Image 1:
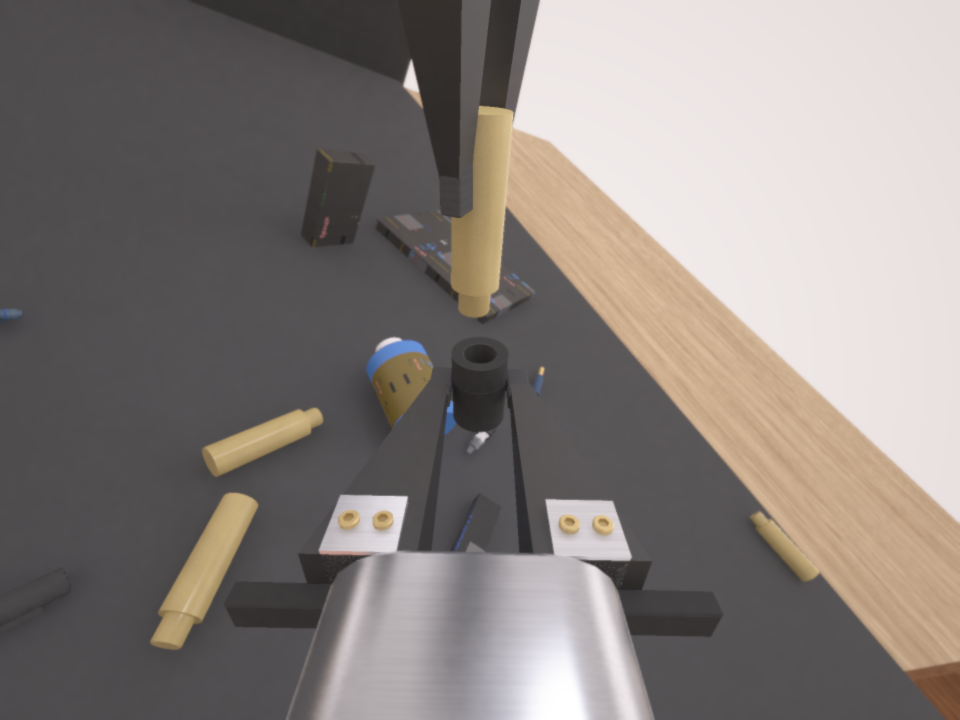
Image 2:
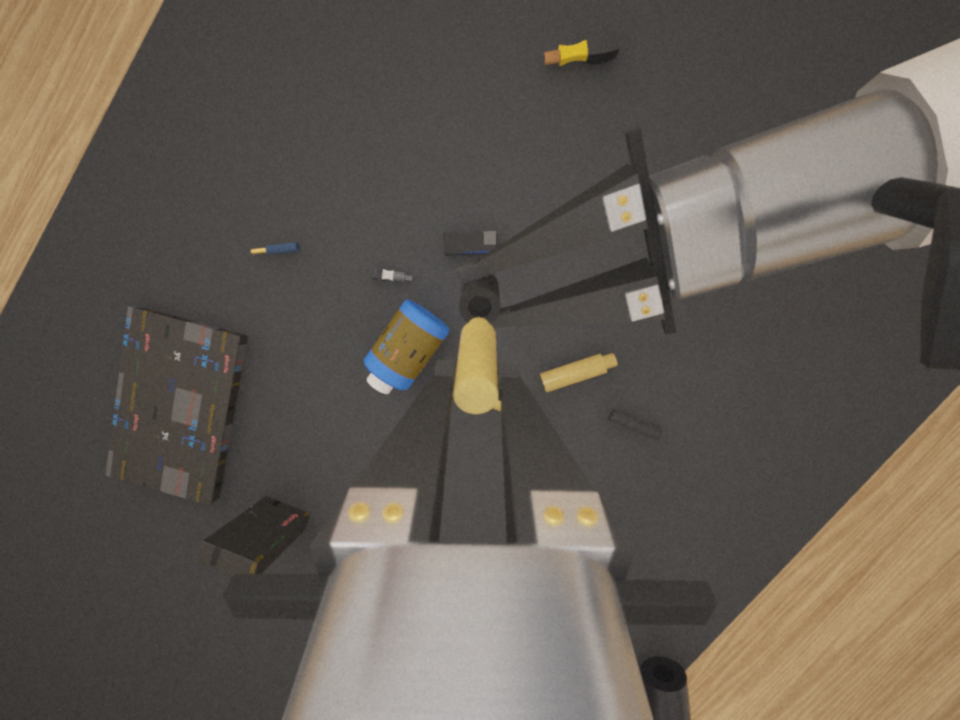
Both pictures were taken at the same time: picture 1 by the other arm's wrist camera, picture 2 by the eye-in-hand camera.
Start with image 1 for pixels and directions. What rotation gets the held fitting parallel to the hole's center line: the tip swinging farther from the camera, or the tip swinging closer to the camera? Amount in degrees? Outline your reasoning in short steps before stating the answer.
Tip at (473, 309)
50 mm back along its center line: (480, 170)
If it were straight, that would be at (475, 170)
The difference has a component of 0.0 px farther from the camera
At about 0.81 px/mm, that's 0.0 / 0.81 = 0.0 mm
Its tail end leans asin(0.0 / 50) = 0° that way
Answer: 0°
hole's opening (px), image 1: (480, 353)
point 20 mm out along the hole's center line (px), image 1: (481, 310)
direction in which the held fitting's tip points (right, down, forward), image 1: [-0.05, 0.78, 0.62]
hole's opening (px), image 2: (479, 307)
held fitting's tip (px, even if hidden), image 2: (478, 327)
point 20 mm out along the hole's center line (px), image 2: (479, 322)
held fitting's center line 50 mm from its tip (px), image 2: (476, 375)
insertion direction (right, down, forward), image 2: [0.00, -0.52, 0.85]
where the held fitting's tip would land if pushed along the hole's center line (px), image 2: (479, 312)
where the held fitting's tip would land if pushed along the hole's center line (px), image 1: (473, 350)
